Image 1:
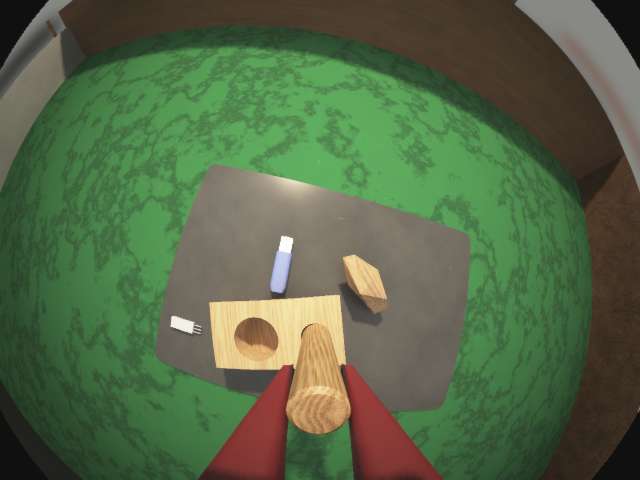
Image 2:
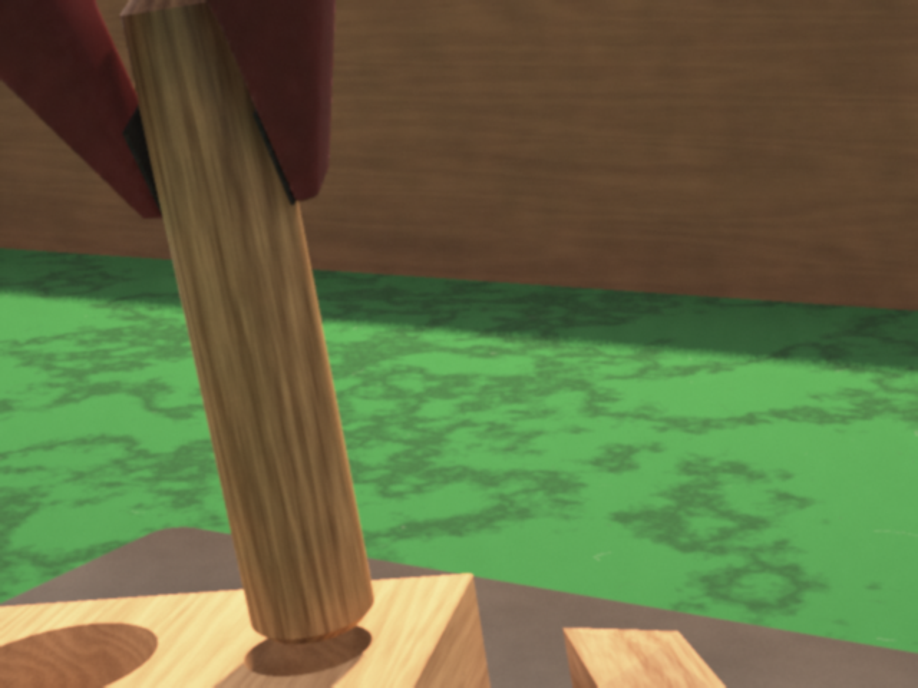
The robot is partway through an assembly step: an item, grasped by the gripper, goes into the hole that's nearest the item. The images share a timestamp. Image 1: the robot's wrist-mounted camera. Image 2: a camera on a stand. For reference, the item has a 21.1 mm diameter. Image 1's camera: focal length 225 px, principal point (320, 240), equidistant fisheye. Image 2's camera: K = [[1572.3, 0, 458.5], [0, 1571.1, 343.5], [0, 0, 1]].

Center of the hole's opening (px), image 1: (314, 336)
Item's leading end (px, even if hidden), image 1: (316, 336)
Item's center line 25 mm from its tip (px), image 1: (316, 346)
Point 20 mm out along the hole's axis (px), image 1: (314, 342)
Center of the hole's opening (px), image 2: (308, 648)
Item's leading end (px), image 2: (314, 620)
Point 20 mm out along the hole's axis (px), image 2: (288, 536)
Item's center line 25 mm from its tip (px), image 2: (286, 482)
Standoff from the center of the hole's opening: 4 mm
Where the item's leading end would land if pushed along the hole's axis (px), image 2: (319, 645)
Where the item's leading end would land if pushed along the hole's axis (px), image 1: (316, 335)
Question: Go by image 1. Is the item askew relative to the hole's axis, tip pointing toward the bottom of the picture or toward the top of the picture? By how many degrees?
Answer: 4° up
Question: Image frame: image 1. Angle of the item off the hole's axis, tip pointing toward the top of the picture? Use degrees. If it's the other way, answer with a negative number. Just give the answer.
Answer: 4
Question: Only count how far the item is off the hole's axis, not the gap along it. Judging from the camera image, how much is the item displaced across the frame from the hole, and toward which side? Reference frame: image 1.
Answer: 2 mm toward the right
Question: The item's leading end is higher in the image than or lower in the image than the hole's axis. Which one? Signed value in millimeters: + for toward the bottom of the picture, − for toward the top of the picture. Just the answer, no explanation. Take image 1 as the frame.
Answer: -1
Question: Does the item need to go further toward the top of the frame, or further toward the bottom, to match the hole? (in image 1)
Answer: Further toward the bottom
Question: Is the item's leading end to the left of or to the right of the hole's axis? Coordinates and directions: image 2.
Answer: Right
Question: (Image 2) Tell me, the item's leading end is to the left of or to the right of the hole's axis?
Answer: Right
